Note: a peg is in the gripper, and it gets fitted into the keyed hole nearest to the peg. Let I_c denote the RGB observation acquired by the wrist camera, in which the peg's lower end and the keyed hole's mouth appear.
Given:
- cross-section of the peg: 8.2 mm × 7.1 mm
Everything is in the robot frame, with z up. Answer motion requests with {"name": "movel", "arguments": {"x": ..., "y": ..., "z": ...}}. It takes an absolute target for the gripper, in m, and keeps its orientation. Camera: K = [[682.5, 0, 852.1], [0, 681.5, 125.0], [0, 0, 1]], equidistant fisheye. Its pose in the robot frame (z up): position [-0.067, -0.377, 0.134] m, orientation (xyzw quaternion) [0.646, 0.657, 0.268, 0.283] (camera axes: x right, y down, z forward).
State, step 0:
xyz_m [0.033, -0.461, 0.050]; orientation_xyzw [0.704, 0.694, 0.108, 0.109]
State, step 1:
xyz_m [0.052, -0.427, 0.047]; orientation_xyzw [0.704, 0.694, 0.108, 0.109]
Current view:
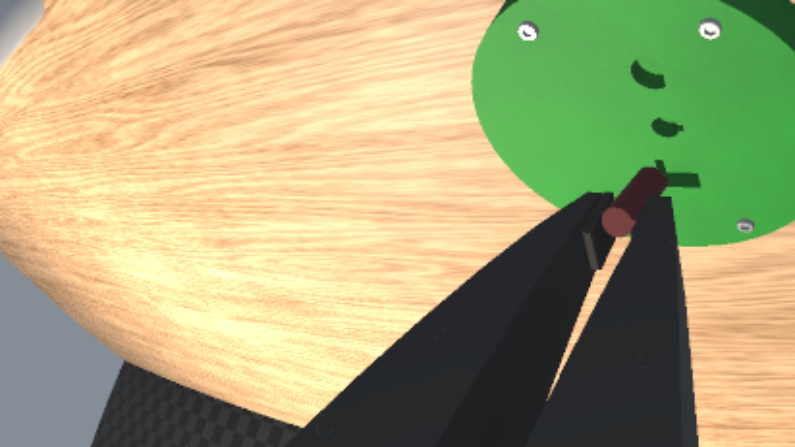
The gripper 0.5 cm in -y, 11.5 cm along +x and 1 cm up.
{"name": "movel", "arguments": {"x": 0.167, "y": -0.432, "z": 0.057}}
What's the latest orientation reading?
[0.704, 0.694, 0.108, 0.109]
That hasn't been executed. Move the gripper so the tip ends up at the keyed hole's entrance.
{"name": "movel", "arguments": {"x": 0.052, "y": -0.427, "z": 0.029}}
